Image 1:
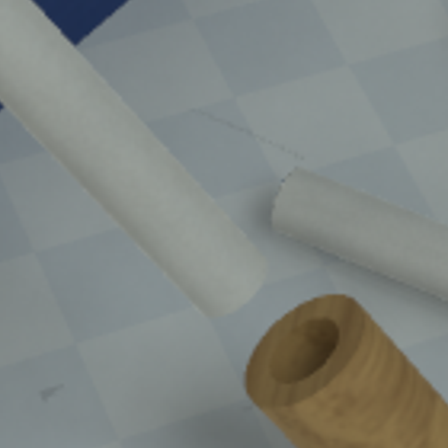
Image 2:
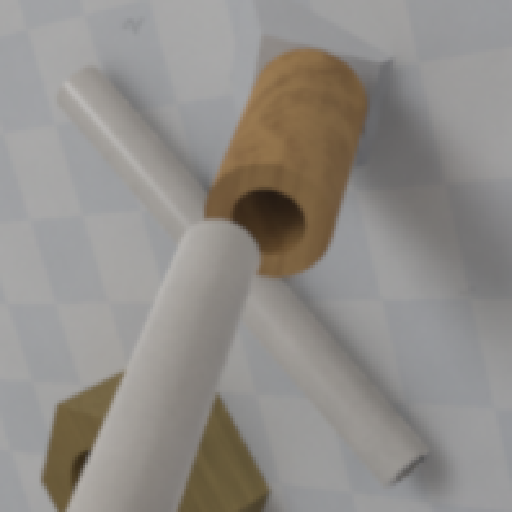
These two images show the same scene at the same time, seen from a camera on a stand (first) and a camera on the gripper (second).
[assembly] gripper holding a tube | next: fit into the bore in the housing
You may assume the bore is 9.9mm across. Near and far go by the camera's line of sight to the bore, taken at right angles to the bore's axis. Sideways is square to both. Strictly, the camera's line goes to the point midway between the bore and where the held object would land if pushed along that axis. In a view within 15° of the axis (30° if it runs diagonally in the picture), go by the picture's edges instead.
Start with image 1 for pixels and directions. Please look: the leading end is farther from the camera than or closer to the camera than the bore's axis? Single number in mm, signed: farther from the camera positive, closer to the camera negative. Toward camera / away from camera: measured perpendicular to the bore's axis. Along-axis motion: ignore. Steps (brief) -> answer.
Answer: Image 1: leading end at (232, 284), bore at (304, 350)
Image 2: leading end at (219, 254), bore at (268, 222)
Let g be the gap along the axis, d the offset away from image 1's camera, and s the offset to the right in image 1
s ≈ -1.0 mm
In image 1 it looks 11.0 mm out along the axis: 0.83 g + 0.56 d = 11.0
In image 2 it looks -4.1 mm across the axis (right is positive): 0.74 d - 0.67 s = -4.1
Solving: g = 17.6 mm, d = -6.4 mm
Answer: -6.4
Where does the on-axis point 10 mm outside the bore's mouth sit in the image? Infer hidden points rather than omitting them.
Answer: (256, 298)
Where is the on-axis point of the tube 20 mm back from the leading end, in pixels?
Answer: (126, 170)
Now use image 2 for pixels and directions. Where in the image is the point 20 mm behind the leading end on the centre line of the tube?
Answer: (181, 355)
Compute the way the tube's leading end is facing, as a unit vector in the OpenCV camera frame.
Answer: [0.19, -0.61, 0.77]
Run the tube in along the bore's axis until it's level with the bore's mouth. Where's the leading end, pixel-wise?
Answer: (248, 179)
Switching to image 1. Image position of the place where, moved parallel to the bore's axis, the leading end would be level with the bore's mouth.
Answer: (319, 378)
